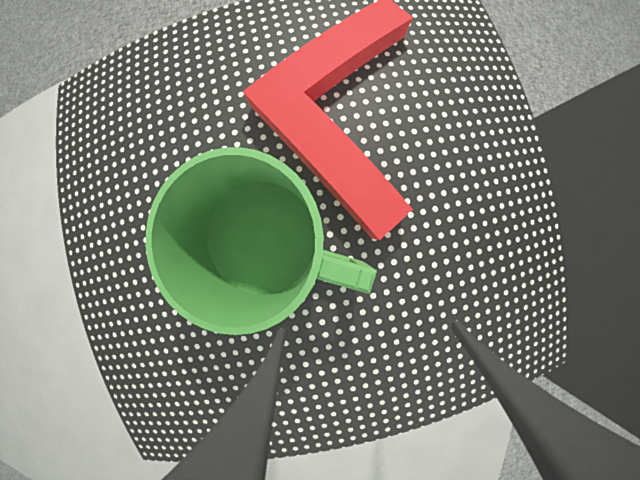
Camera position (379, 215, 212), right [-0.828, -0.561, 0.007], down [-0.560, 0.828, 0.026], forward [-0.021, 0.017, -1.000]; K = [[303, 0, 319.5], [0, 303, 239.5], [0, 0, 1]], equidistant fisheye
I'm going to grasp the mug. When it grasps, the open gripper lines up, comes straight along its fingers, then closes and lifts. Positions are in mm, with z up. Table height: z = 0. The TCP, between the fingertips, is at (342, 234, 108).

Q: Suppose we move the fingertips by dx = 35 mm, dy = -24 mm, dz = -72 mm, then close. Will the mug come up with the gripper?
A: Yes
